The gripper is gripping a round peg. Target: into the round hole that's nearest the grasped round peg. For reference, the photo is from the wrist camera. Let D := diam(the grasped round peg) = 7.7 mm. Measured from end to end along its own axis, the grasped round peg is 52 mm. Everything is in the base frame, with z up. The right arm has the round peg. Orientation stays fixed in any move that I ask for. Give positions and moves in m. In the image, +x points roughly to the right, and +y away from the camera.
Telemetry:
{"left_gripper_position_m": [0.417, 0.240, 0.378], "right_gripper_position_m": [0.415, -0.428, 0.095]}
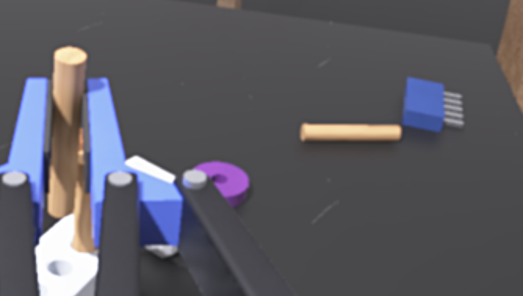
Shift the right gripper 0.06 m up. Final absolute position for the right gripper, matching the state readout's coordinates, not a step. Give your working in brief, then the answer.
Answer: Now at [0.415, -0.428, 0.095]
Move by [0.000, 0.000, 0.060]
x: 0.415 + 0.000 = 0.415
y: -0.428 + 0.000 = -0.428
z: 0.095 + 0.060 = 0.155
So: [0.415, -0.428, 0.155]

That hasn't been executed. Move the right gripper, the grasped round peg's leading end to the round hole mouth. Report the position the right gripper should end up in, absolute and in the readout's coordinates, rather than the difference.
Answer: [0.415, -0.428, 0.072]
